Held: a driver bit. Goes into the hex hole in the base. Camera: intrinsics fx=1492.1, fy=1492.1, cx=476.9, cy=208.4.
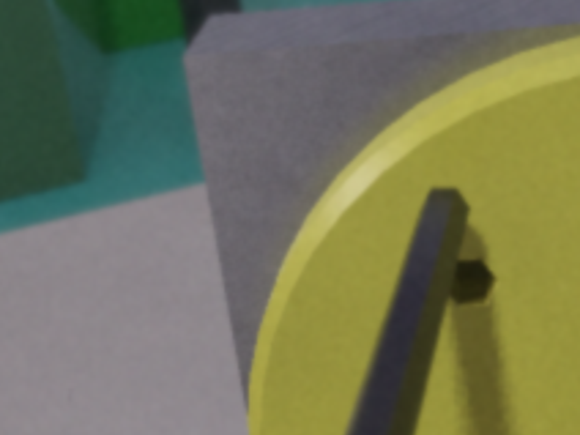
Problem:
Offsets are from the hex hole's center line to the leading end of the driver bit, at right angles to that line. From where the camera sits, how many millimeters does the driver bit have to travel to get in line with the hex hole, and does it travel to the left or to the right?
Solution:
2.8 mm, to the right
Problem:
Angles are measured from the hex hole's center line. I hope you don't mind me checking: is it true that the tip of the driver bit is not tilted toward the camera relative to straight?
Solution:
Yes
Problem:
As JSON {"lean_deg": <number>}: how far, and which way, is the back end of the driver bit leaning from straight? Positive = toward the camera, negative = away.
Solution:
{"lean_deg": 3}
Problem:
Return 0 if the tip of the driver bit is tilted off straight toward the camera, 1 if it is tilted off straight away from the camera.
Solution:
1
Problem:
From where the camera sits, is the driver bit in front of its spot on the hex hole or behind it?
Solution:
in front
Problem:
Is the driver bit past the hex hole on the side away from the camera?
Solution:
No
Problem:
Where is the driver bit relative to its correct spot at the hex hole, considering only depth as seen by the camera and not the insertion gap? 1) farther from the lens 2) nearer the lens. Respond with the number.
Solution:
2
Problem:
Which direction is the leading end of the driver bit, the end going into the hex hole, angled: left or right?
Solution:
right
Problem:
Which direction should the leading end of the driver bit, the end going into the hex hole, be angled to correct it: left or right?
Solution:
left
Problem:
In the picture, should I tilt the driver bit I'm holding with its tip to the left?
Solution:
Yes
